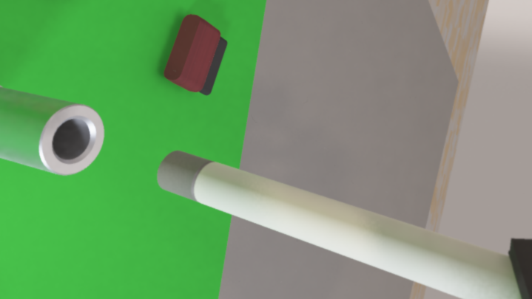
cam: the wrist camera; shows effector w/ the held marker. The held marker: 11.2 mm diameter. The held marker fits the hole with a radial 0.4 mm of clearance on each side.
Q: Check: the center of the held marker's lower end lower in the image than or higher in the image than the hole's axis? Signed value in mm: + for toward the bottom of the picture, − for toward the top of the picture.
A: 1.4

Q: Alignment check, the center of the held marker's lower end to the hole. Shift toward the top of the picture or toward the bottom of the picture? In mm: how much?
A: 1.4 mm up

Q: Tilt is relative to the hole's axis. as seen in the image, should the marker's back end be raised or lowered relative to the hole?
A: it should be raised.

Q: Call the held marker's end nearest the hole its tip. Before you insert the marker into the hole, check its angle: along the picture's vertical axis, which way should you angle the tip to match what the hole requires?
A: Down

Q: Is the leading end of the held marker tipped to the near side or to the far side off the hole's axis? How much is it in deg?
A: 1 degree to the far side

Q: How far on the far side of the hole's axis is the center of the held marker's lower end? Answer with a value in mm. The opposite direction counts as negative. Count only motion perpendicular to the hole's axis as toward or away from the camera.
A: 6.8

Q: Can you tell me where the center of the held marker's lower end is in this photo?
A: (170, 169)

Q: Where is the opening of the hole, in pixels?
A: (74, 139)

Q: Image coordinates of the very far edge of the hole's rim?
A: (91, 144)

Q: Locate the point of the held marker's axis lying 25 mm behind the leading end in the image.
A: (243, 194)

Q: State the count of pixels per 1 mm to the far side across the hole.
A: 3.0

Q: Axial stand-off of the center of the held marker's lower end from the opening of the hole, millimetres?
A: 29.6 mm

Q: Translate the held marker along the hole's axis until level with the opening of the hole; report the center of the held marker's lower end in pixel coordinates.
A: (91, 149)
